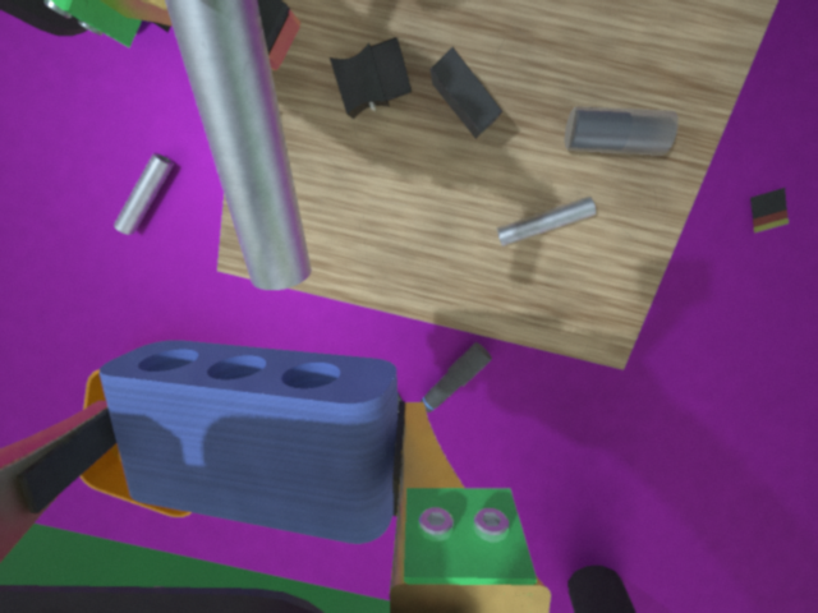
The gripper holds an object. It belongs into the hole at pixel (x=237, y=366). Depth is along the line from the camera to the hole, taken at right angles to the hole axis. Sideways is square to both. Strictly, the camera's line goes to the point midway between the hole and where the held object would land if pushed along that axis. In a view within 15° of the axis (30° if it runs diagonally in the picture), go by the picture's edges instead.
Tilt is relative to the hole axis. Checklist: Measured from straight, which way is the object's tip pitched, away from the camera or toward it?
The tip is pitched 17° away from the camera.
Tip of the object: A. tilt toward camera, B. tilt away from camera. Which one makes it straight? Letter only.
A
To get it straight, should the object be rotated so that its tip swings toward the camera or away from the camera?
Toward the camera
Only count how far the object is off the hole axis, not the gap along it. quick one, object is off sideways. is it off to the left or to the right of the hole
to the right
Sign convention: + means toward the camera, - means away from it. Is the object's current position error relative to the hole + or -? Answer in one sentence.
The error is +.
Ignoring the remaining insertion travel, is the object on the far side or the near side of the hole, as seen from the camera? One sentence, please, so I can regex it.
It is on the near side.
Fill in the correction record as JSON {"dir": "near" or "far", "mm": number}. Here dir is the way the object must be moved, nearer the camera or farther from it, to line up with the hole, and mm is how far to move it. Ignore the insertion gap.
{"dir": "far", "mm": 8.2}
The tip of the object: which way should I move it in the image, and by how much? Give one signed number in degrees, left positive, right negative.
8°
